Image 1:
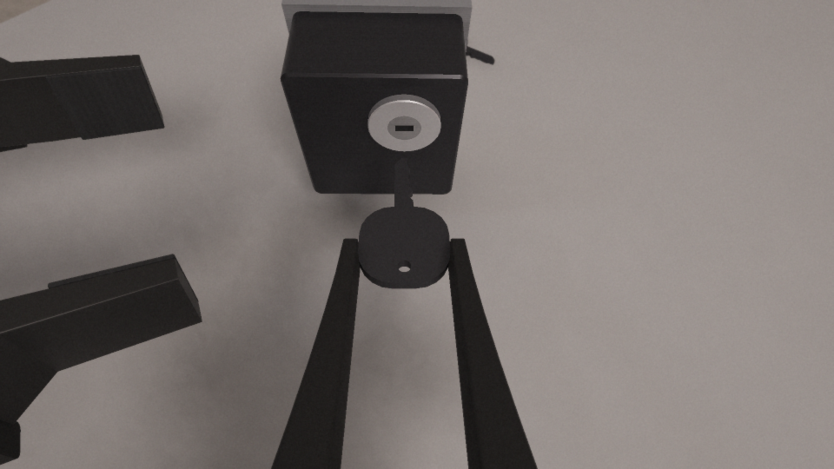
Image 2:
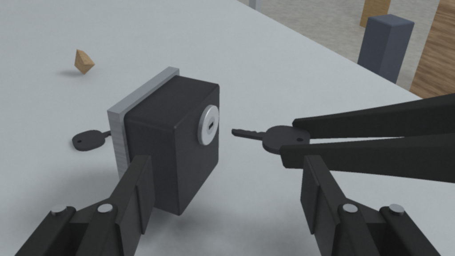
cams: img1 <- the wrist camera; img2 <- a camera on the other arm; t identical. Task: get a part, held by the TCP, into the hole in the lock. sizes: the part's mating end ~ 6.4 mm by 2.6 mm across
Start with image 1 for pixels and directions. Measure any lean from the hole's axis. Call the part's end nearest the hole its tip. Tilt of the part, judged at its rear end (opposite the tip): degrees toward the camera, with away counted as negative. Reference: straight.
5°
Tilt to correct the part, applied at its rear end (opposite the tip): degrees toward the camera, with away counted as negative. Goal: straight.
-5°
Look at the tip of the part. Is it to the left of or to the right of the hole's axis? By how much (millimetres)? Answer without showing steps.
0.0 mm
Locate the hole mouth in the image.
(404, 128)
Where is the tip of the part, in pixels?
(404, 160)
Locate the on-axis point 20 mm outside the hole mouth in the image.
(404, 172)
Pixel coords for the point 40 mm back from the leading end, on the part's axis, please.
(404, 257)
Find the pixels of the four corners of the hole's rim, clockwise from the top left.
(395, 125), (413, 125), (413, 131), (395, 131)
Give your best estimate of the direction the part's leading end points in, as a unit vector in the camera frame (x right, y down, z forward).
[-0.02, -0.82, 0.57]
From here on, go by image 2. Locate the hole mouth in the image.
(210, 125)
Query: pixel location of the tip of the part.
(232, 131)
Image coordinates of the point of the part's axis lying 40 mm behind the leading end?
(293, 141)
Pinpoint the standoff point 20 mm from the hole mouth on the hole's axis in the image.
(239, 132)
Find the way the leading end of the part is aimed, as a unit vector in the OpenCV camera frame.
[-0.92, -0.15, 0.35]
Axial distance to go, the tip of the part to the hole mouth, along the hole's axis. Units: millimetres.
15.0 mm
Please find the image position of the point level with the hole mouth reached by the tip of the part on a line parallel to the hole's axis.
(210, 125)
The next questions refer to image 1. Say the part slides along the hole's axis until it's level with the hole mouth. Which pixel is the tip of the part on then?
(404, 128)
